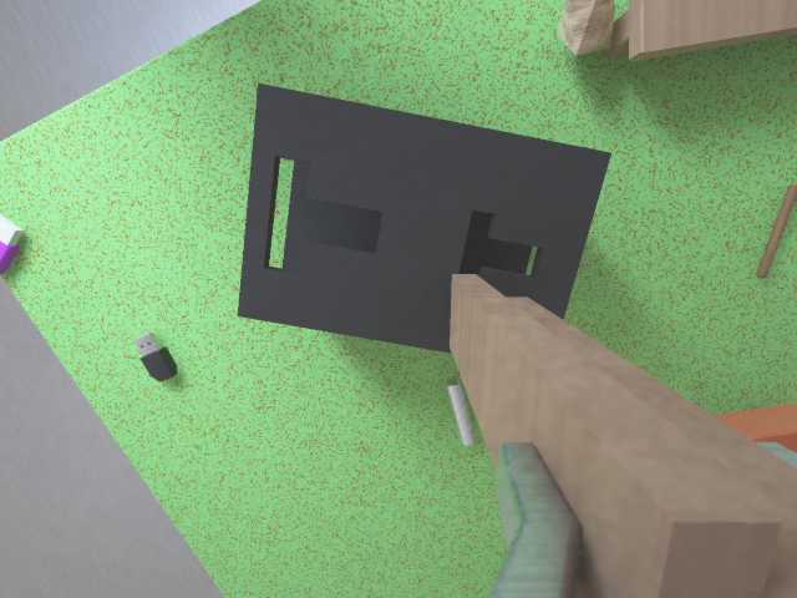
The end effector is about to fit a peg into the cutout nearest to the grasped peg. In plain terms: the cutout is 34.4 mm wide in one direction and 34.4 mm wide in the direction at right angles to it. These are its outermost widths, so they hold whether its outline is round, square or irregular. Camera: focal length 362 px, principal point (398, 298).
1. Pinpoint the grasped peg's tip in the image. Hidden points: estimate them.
(488, 310)
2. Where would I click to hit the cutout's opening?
(501, 256)
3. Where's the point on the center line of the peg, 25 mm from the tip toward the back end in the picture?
(503, 327)
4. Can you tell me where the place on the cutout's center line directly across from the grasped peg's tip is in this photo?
(502, 256)
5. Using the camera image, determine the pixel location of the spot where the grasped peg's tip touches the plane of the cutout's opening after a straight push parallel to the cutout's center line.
(487, 310)
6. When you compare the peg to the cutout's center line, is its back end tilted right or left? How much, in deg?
0°
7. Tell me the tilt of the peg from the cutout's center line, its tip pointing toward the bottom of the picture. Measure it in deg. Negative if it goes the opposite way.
0
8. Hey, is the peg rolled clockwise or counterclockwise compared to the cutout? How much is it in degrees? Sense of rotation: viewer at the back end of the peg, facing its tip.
10° counterclockwise
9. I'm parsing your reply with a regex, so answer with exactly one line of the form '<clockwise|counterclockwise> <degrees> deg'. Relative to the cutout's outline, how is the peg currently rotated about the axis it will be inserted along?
counterclockwise 10 deg
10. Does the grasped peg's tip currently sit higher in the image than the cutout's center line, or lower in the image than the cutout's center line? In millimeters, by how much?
25 mm lower
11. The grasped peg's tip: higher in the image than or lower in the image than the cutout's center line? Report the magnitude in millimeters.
25 mm lower
